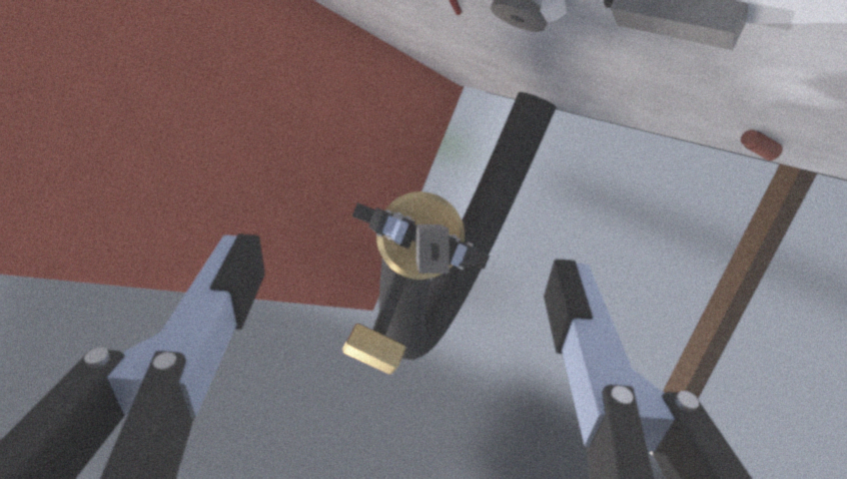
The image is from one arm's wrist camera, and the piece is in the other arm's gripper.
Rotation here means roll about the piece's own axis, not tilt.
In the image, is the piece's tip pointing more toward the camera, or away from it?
Toward
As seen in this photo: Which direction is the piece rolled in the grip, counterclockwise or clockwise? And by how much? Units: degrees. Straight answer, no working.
Counterclockwise, 22.2 deg
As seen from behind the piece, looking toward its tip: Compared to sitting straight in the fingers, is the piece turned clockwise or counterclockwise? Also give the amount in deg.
Clockwise, 22.2 deg
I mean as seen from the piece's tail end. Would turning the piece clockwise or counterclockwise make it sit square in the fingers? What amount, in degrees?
Counterclockwise, 22.2 deg
